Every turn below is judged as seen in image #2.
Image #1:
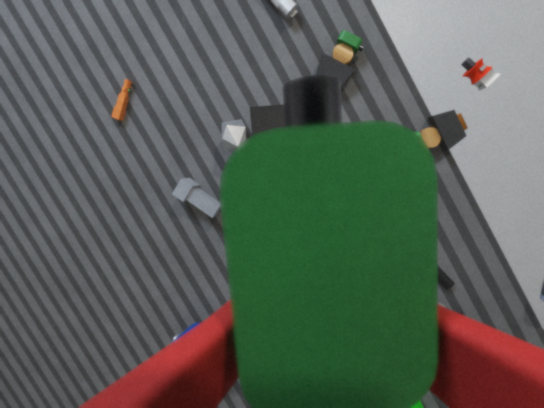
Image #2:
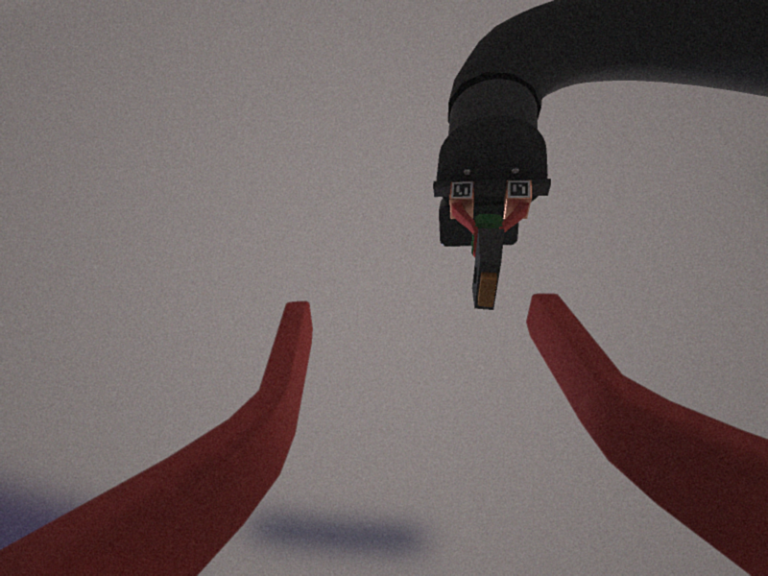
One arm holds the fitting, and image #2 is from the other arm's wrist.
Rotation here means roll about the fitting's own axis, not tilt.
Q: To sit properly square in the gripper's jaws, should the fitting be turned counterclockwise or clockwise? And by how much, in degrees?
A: counterclockwise, 3.1 deg
